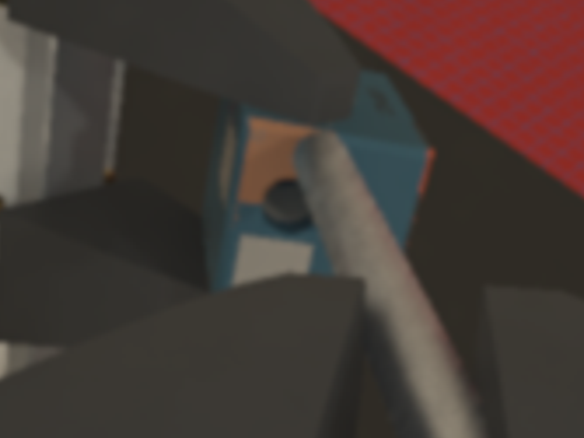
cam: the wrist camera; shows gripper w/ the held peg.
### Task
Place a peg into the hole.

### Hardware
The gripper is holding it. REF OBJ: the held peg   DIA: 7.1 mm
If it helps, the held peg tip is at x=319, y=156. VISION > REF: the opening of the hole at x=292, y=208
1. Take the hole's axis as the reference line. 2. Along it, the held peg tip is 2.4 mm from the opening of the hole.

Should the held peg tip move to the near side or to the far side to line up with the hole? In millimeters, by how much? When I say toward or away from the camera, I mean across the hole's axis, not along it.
6.9 mm to the far side

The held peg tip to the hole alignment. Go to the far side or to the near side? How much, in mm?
6.9 mm to the far side

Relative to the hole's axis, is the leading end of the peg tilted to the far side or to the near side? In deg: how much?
1° to the far side
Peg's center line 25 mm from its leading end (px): x=352, y=230
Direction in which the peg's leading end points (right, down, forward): [-0.22, -0.49, 0.84]

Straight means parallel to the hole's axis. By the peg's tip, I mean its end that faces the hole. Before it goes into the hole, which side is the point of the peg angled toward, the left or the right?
It's angled toward the left.

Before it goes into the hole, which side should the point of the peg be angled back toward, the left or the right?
It should be angled back toward the right.
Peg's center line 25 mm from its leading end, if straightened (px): x=347, y=237
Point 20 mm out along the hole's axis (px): x=309, y=274
